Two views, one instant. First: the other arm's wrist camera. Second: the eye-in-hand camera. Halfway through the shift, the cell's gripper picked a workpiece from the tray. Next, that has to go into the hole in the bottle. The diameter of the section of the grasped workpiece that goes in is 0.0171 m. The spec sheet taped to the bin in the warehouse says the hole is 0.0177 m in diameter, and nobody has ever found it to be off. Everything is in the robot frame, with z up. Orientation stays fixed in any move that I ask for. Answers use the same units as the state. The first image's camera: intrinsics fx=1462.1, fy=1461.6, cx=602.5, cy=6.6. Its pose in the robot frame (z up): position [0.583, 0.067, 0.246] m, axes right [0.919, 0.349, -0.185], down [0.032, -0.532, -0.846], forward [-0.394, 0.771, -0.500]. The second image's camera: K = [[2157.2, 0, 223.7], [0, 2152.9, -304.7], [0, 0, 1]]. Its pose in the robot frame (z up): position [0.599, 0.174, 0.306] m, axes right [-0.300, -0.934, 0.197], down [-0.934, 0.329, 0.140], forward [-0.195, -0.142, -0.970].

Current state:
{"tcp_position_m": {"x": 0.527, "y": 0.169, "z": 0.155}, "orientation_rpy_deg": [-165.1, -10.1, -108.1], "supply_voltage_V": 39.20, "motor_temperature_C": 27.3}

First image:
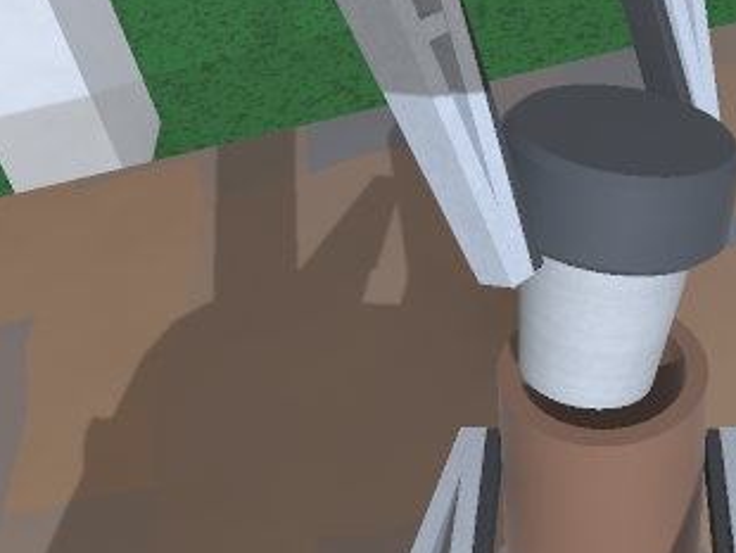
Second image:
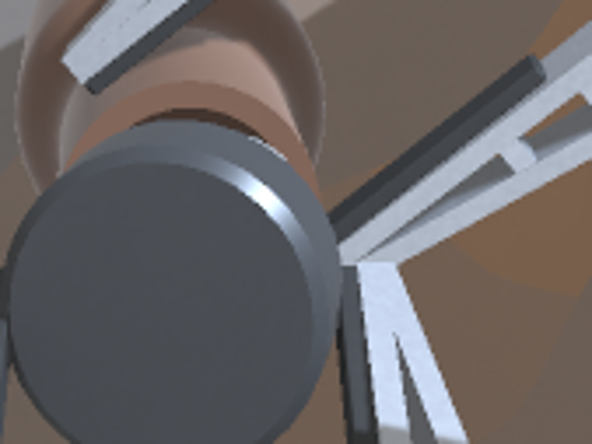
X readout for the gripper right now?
0.527
